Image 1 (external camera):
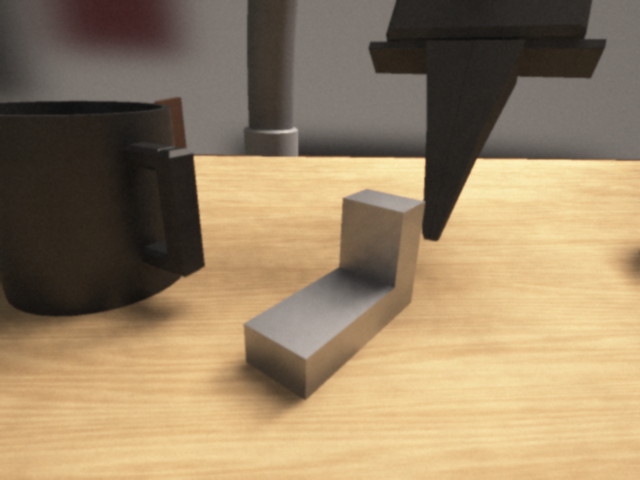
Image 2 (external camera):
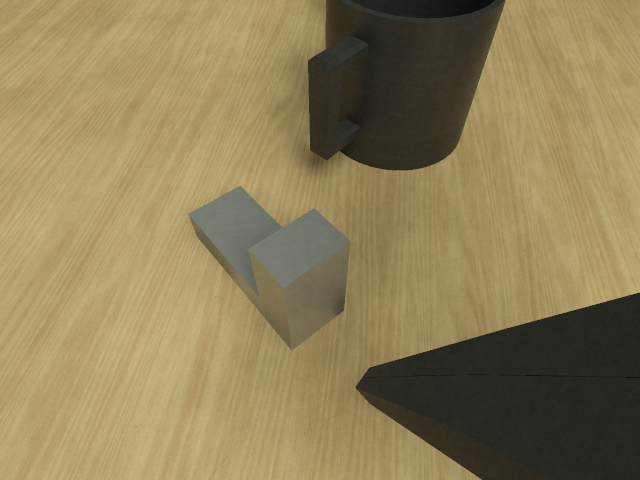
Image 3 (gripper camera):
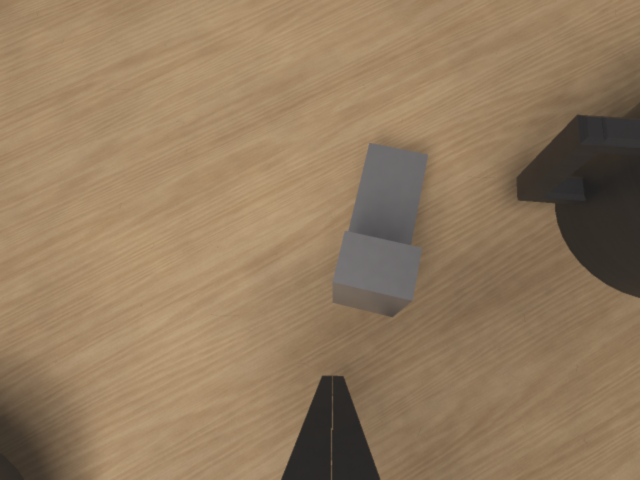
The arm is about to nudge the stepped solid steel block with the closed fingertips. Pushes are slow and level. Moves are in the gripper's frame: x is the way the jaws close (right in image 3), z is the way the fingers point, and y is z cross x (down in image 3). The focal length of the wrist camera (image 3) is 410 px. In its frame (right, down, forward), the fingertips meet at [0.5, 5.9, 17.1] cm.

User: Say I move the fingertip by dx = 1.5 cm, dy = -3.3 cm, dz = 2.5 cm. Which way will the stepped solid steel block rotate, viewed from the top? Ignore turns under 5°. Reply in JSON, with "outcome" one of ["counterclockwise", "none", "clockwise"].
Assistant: {"outcome": "none"}

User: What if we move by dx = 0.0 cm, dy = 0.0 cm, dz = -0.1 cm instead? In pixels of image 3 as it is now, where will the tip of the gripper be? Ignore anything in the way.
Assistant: [332, 382]
